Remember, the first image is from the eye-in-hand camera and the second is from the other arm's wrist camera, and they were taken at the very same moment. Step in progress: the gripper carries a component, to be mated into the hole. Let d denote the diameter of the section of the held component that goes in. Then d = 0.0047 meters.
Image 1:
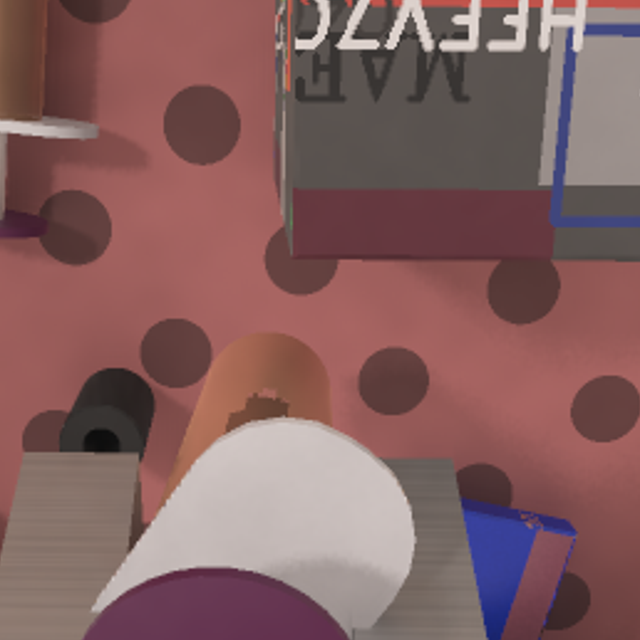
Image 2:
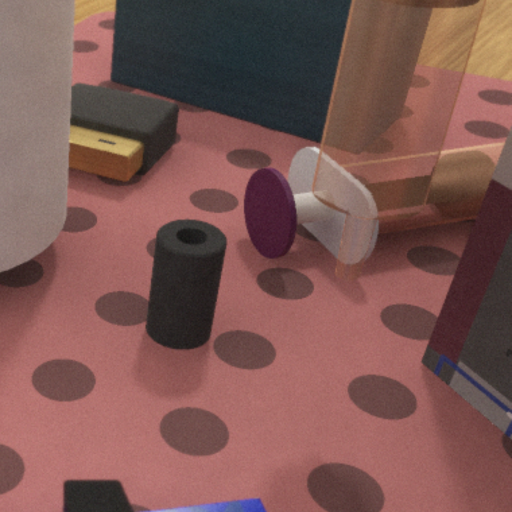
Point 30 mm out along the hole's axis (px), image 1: [74, 521]
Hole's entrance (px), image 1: [101, 446]
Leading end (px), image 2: [346, 274]
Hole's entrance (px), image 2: [191, 236]
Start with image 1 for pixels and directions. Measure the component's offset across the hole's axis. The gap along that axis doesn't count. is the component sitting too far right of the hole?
yes
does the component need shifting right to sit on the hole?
no
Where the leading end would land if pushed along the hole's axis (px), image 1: [271, 360]
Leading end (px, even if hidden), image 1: [272, 368]
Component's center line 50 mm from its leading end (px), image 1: [254, 478]
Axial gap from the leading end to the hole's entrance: 4.5 mm
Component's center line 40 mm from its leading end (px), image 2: [410, 28]
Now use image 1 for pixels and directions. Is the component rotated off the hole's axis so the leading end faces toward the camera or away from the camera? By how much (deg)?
Away, 0.9°
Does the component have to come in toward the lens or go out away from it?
out
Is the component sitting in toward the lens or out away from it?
in
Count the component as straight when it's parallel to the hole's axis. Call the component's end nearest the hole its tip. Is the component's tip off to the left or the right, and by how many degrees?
The right, 3.6°
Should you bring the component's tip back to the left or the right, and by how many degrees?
The left, 3.6°
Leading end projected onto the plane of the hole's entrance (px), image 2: [340, 296]
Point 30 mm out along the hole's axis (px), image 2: [214, 81]
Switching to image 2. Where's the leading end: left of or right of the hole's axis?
Right
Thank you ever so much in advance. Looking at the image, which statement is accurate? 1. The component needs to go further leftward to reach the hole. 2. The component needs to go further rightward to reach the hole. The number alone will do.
1
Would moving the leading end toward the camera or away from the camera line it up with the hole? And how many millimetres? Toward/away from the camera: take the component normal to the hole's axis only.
Away, 10.9 mm
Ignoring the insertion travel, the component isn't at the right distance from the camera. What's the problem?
It's too close to the camera.
